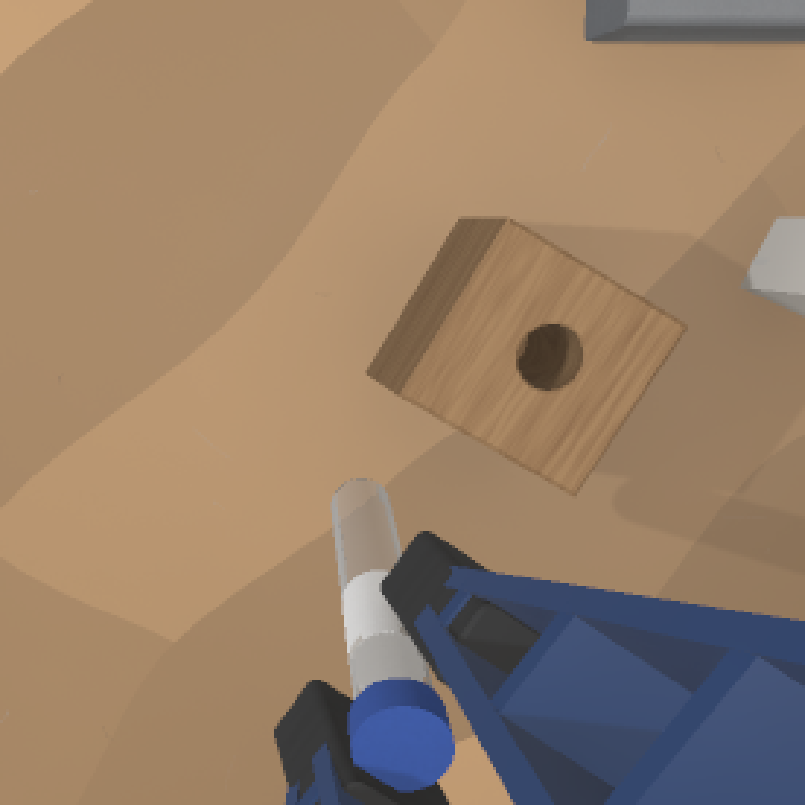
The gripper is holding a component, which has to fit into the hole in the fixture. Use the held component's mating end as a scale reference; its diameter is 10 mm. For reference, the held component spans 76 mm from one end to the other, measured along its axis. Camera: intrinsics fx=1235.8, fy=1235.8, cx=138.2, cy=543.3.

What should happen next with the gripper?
Tilt the component's back end 5° right and 9° up in the image, pivoting on its tip. Move the component 36 mm right and 23 mm up in the image. Then slide it straight in.

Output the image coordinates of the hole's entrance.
(551, 357)

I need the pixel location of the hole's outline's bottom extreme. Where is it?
(548, 390)

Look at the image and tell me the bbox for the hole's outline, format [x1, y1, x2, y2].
[518, 324, 584, 390]

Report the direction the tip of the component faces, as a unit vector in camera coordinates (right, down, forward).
[0.10, -0.41, 0.91]

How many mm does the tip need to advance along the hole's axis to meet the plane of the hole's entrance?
16 mm

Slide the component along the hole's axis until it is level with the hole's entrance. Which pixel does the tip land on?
(345, 484)

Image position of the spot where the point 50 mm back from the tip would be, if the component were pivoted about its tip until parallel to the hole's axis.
(424, 585)
